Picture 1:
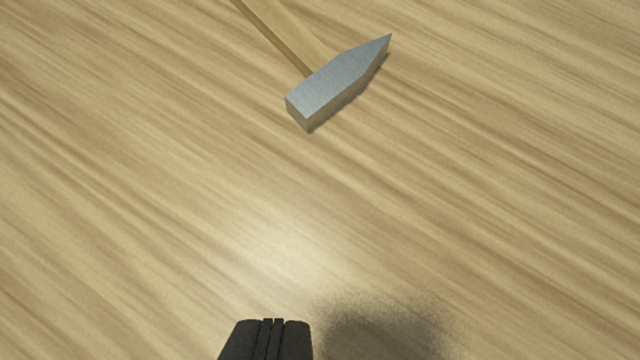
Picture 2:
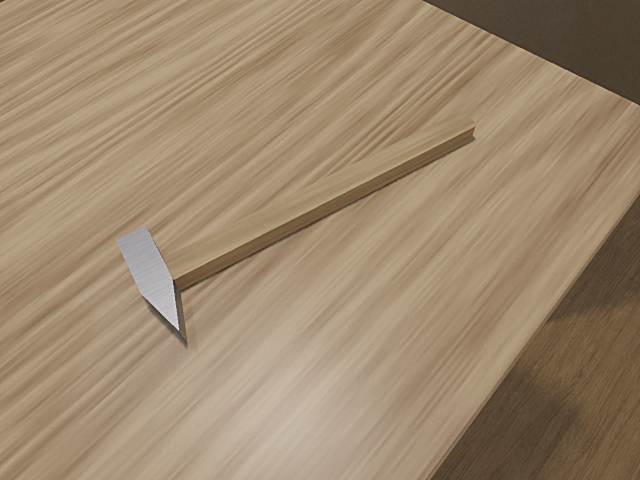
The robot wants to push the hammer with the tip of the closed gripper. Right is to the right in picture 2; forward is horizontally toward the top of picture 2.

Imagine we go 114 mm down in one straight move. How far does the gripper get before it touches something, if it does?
All the way
